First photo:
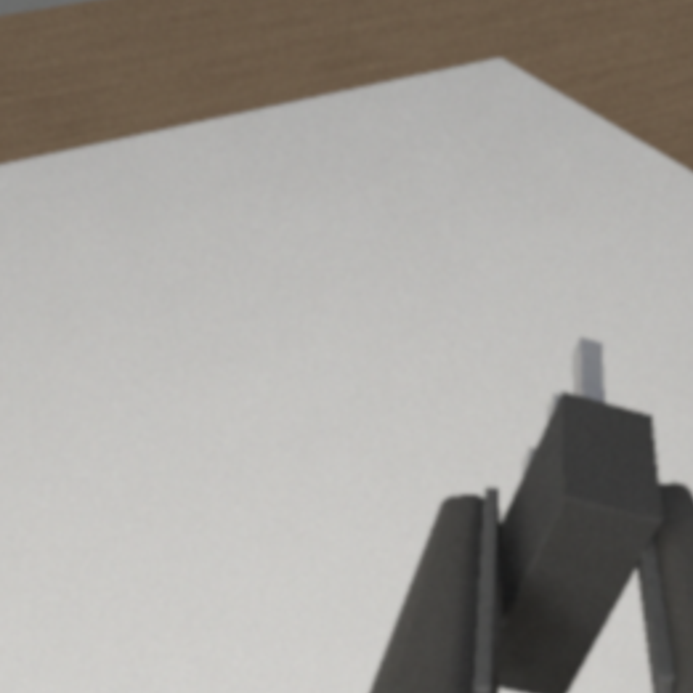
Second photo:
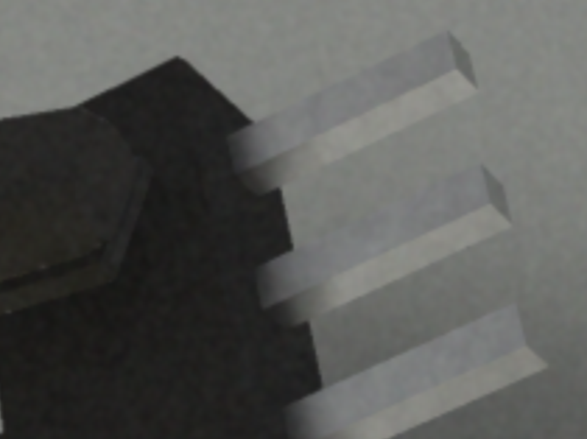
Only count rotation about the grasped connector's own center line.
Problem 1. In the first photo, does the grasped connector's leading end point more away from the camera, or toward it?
Away
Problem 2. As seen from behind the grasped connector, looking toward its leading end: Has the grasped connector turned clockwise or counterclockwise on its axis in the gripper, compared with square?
Clockwise
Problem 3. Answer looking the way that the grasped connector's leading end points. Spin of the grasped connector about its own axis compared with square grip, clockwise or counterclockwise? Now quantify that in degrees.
Clockwise, 22°
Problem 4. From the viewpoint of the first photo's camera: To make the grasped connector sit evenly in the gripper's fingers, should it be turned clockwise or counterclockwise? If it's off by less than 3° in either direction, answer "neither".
Counterclockwise
